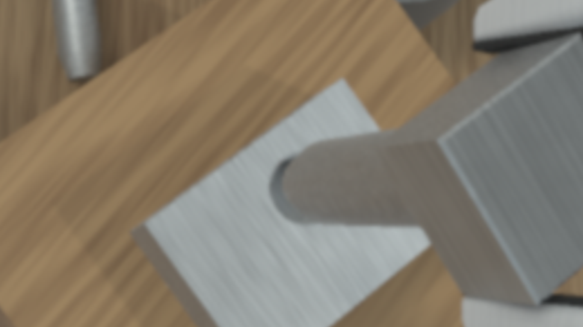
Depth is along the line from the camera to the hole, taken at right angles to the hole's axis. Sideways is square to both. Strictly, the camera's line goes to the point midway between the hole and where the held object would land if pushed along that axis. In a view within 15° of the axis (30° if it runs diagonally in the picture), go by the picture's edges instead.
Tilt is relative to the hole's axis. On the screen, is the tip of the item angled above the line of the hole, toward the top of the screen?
Yes

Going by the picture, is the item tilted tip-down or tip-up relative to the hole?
tip-up

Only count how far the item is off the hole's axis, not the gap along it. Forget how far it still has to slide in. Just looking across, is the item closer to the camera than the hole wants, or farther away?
closer

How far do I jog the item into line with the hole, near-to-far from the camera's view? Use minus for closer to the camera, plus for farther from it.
+18 mm
